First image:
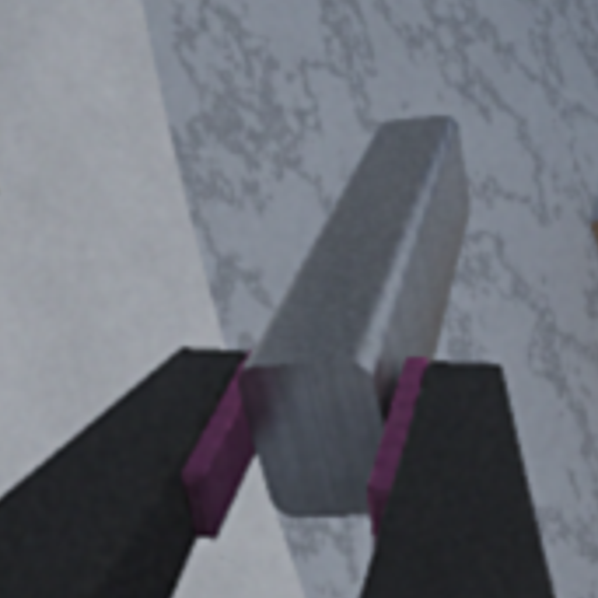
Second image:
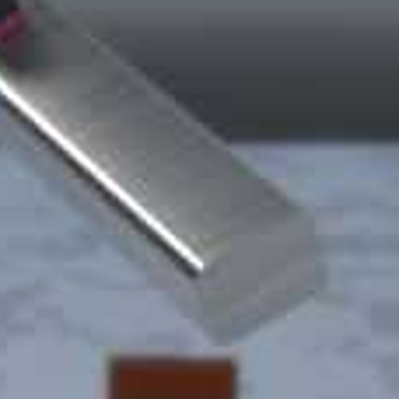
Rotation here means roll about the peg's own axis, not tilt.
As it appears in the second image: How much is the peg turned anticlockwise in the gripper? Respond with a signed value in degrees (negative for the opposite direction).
-7

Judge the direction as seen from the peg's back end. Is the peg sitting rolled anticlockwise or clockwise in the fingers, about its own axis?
anticlockwise

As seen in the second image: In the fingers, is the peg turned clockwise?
yes
